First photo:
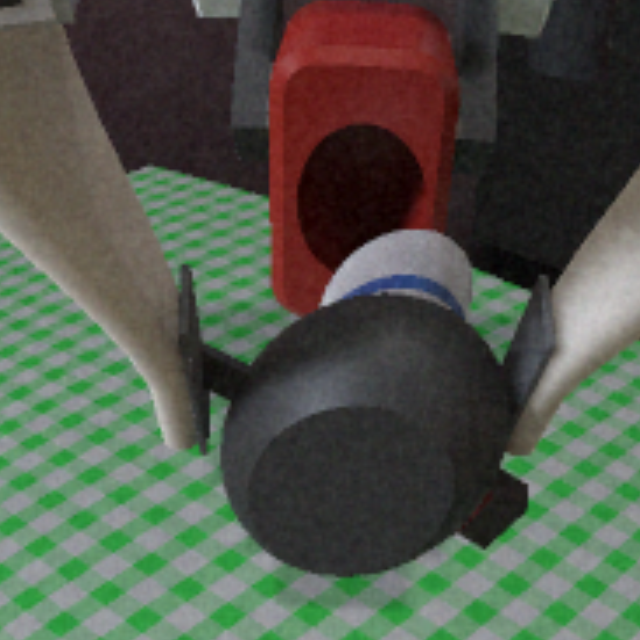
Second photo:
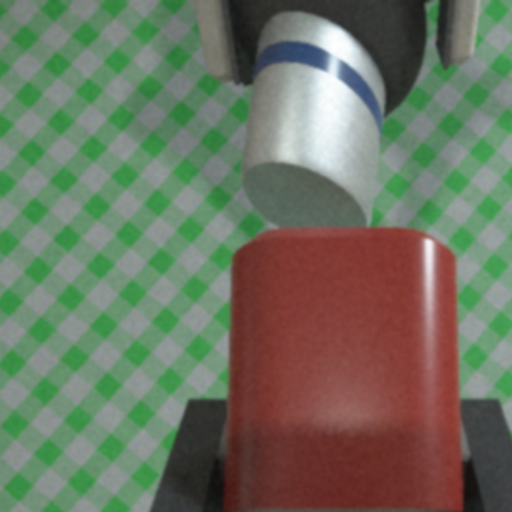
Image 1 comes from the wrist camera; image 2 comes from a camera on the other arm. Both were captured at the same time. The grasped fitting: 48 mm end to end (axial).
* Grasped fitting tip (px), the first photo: (395, 301)
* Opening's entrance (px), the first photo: (361, 204)
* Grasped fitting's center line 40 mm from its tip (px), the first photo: (357, 455)
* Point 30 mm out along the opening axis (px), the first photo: (356, 291)
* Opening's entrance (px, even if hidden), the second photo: (340, 306)
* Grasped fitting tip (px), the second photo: (307, 208)
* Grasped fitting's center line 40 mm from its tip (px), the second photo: (333, 5)
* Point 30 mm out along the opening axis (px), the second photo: (341, 135)
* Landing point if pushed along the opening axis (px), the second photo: (306, 321)
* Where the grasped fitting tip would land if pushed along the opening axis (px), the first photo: (395, 241)
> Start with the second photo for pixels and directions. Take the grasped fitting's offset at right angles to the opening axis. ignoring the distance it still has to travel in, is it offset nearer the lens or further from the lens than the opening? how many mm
further from the lens, 6.9 mm
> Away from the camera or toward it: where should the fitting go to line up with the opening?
Toward it
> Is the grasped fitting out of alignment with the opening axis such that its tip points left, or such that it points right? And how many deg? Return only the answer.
Left, 6.5 degrees
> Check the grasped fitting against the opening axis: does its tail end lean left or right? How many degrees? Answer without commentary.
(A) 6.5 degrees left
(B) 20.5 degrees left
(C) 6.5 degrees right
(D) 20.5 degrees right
C
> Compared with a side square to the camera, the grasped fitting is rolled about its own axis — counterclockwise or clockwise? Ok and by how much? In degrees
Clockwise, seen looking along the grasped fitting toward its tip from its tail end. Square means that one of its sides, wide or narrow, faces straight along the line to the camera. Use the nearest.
Clockwise, 34.3 degrees
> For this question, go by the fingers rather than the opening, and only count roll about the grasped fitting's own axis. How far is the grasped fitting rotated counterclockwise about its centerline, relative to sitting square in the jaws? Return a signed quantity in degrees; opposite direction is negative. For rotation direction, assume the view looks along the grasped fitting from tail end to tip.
-27.4
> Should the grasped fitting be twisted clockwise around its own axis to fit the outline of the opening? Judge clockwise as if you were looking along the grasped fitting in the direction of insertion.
No
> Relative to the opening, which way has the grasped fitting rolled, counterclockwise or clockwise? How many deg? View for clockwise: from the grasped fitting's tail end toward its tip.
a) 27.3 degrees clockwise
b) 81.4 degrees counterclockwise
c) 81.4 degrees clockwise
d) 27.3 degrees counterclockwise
a
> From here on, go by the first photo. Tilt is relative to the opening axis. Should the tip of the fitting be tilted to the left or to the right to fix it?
The tip should be tilted to the left.
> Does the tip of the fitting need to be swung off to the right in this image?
No.
